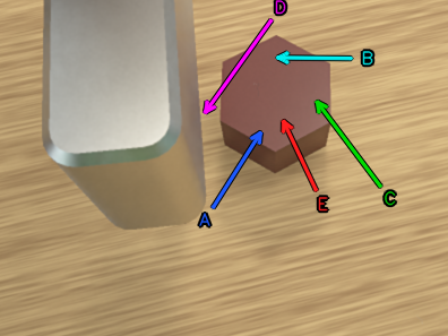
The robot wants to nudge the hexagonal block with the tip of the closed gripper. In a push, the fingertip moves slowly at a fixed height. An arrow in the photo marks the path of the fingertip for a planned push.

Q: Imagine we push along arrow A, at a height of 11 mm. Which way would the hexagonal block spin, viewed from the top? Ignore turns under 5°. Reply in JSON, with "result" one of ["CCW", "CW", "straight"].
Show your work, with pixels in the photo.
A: The push goes from (213, 207) to (260, 133).
In the photo, it goes mostly up.
The center of mass is at (275, 105).
The push's line passes through the center of mass.
Pushing up, through the center of mass, slides it with almost no turn.
Answer: {"result": "straight"}
